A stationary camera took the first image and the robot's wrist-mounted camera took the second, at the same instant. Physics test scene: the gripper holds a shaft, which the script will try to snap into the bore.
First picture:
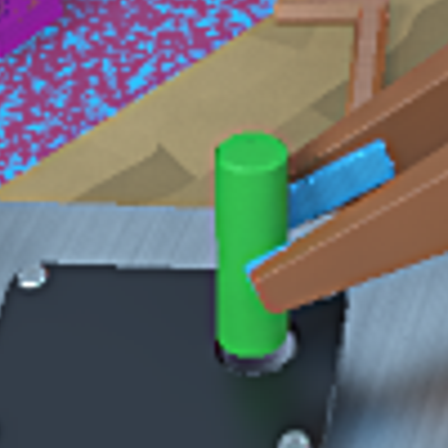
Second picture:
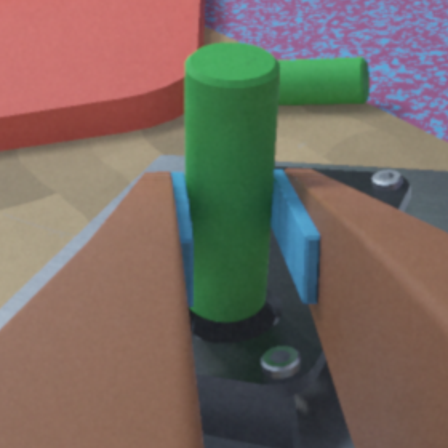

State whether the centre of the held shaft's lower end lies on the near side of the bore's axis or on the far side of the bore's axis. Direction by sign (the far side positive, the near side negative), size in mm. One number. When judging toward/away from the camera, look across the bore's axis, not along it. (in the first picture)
-1.2
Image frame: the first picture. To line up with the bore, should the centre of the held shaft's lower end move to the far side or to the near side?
Far side
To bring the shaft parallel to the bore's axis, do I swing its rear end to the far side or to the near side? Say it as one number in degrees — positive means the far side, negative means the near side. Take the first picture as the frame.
-11
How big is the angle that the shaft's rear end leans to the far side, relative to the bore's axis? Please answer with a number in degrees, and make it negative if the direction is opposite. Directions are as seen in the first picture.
11
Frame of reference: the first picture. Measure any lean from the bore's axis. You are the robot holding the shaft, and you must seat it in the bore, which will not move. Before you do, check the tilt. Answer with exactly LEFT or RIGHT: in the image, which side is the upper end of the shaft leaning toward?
RIGHT
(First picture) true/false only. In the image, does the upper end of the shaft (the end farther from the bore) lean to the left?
false
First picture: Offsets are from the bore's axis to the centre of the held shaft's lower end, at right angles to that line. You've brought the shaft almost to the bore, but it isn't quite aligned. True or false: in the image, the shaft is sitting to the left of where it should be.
True
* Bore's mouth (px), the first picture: (257, 341)
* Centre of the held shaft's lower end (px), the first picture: (253, 337)
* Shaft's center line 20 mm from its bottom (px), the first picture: (252, 263)
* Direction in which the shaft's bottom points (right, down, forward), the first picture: [-0.07, 0.90, 0.44]
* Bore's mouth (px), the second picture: (232, 313)
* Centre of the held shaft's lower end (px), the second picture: (225, 297)
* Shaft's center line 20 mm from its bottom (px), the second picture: (228, 211)
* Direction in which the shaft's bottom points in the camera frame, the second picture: [0.03, 0.84, 0.54]
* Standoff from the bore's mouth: 2.9 mm
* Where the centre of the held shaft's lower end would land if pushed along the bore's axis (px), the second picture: (227, 310)
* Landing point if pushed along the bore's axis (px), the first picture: (254, 346)
